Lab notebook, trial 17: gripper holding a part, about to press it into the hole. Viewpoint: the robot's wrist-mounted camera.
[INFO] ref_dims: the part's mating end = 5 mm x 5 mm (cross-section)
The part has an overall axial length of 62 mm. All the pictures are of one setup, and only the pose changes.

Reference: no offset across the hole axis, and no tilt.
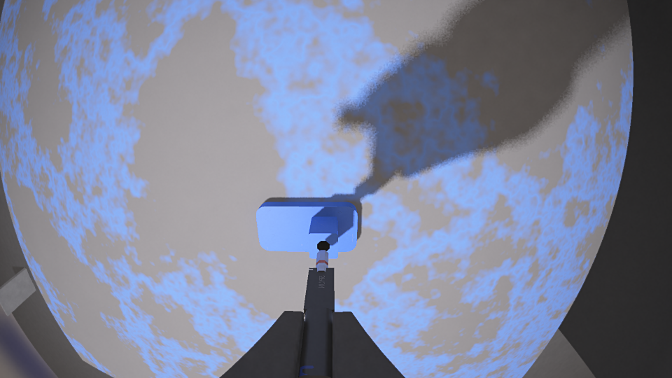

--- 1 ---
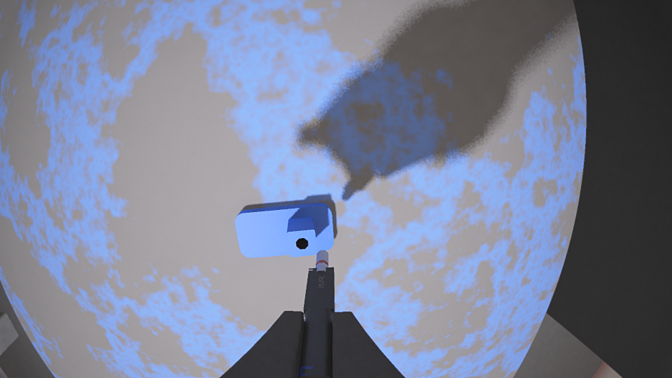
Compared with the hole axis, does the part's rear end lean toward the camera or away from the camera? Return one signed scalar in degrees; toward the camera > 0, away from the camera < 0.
-5
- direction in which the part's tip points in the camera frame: [-0.01, -0.31, 0.95]

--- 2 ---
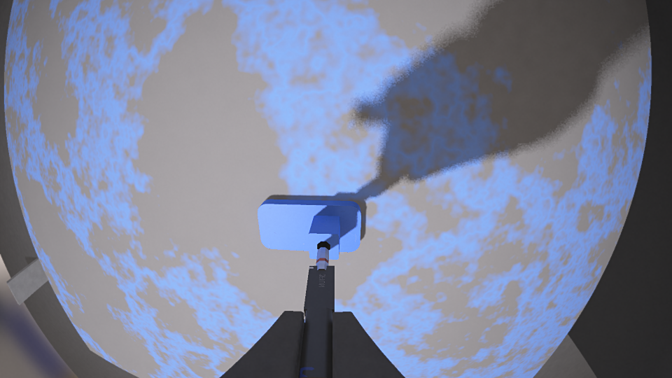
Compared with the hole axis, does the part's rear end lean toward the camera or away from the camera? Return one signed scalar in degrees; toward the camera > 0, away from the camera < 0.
0
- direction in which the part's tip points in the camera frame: [0.00, -0.34, 0.94]

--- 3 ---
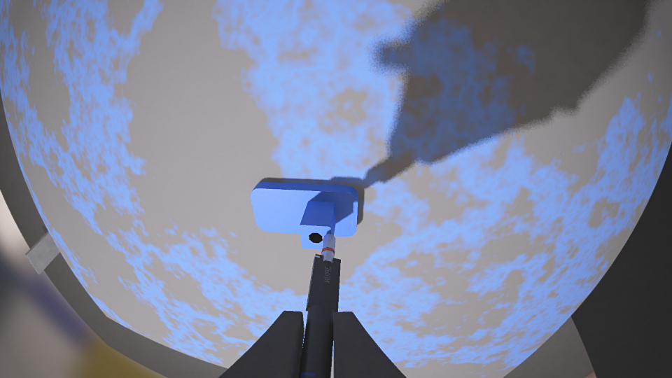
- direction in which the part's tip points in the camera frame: [0.05, -0.50, 0.86]

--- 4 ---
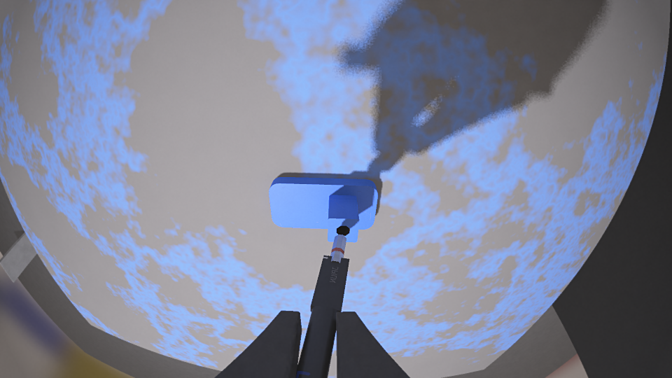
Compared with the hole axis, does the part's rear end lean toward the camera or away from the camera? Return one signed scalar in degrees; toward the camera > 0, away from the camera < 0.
1
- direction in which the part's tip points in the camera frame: [0.14, -0.50, 0.85]

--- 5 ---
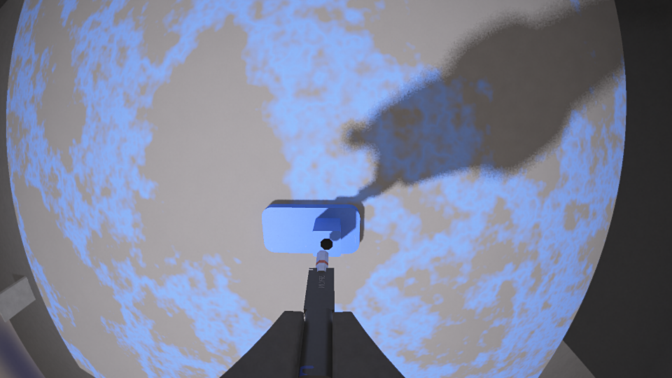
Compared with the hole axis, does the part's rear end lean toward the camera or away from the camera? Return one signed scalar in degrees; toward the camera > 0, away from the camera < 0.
-5
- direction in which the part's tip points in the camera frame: [-0.01, -0.31, 0.95]

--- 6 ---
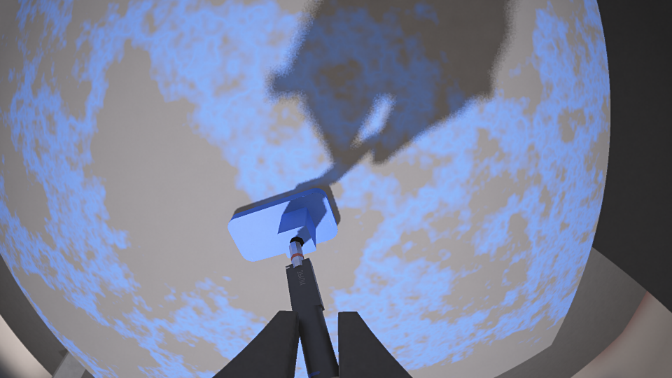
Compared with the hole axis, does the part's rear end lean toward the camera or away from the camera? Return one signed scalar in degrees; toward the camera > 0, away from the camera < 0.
-4
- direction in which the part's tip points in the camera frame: [-0.24, -0.42, 0.88]

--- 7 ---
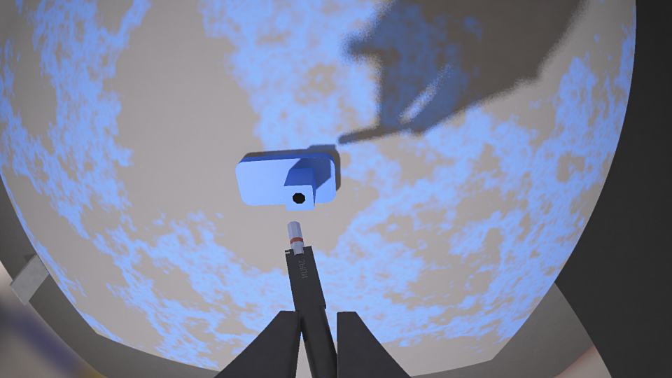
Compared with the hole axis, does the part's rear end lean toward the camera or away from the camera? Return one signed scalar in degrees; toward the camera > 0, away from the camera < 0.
-10
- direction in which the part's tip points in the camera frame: [-0.25, -0.66, 0.71]
